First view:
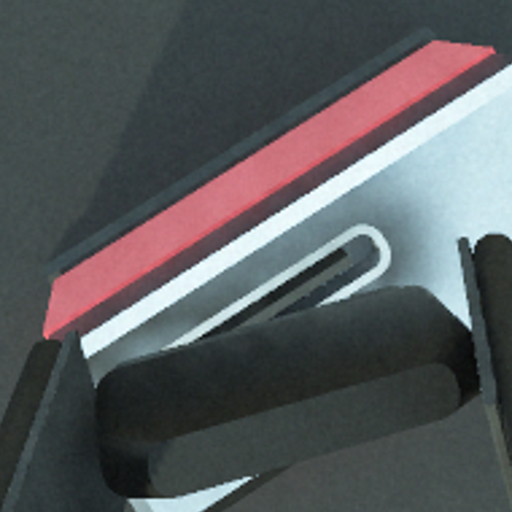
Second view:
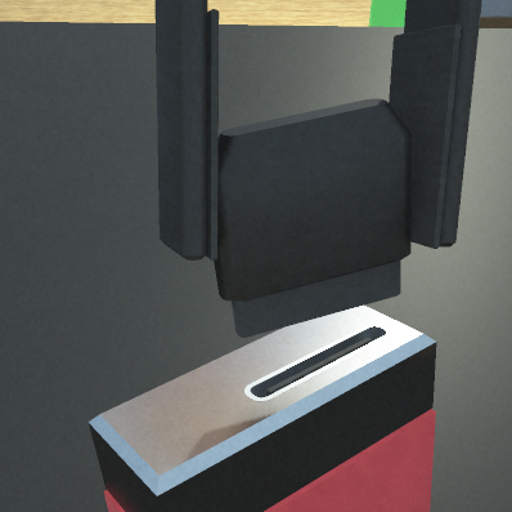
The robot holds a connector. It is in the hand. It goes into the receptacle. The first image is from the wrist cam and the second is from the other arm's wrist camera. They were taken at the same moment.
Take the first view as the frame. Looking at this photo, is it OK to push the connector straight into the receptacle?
No. Roll the connector 17° anticlockwise, as seen from its rear end. Then push it straight in.
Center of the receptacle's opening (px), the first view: [255, 322]
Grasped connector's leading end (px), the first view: [261, 340]
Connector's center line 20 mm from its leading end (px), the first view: [283, 383]
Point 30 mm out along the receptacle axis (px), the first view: [278, 375]
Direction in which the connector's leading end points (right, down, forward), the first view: [-0.14, -0.01, 0.99]
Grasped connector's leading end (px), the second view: [319, 312]
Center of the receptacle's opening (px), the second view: [321, 360]
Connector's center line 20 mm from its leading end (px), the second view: [312, 215]
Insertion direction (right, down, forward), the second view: [0.10, 0.85, 0.52]
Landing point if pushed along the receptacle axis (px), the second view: [321, 360]
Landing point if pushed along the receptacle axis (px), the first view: [254, 322]
